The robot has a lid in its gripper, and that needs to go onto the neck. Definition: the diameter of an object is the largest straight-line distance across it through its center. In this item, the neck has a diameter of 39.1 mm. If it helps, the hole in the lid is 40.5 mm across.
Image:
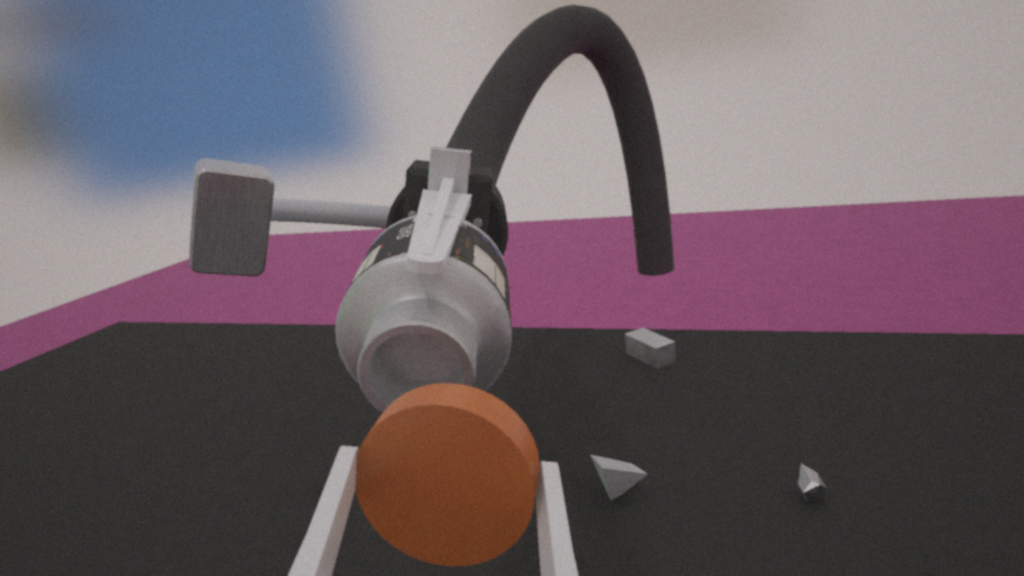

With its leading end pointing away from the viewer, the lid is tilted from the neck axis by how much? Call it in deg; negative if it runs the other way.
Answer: 5.0
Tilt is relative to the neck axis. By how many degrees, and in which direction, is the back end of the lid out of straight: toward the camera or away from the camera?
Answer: 5.0°, toward the camera
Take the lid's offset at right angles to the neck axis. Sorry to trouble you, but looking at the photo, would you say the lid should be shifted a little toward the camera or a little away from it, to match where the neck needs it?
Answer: away
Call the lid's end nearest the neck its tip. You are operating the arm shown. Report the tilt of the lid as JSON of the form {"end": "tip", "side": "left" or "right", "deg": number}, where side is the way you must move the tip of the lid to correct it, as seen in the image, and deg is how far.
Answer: {"end": "tip", "side": "left", "deg": 10.7}
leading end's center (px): [454, 461]
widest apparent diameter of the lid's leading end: 171 px
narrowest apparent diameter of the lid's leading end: 147 px
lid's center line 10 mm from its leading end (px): [444, 483]
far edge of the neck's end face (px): [409, 421]
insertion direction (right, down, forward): [-0.03, -0.40, 0.92]
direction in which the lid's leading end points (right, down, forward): [0.14, -0.28, 0.95]
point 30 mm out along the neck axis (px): [404, 429]
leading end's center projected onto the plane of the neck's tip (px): [462, 369]
